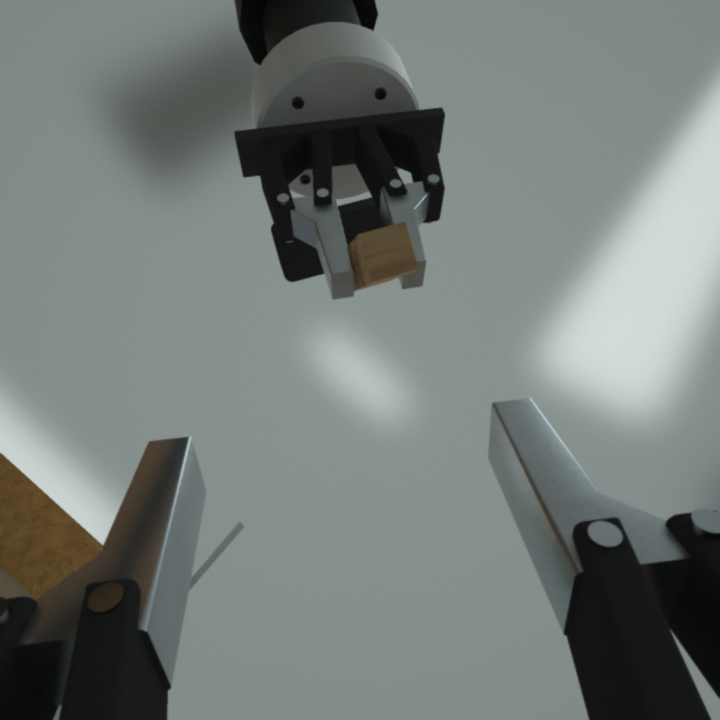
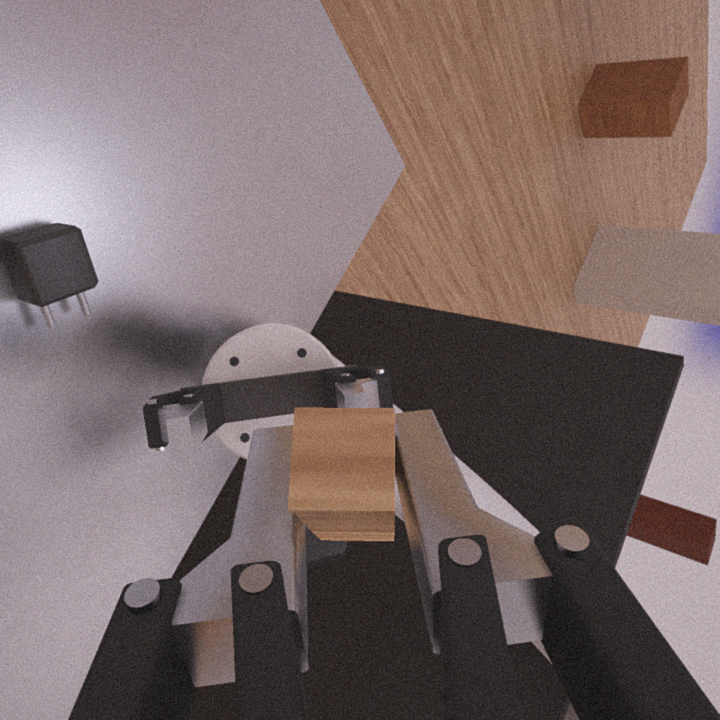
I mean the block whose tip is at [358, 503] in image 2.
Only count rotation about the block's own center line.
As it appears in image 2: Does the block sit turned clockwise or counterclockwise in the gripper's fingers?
Clockwise

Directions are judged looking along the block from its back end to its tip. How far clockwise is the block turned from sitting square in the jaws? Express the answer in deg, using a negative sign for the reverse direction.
8

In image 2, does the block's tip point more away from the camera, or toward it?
Away
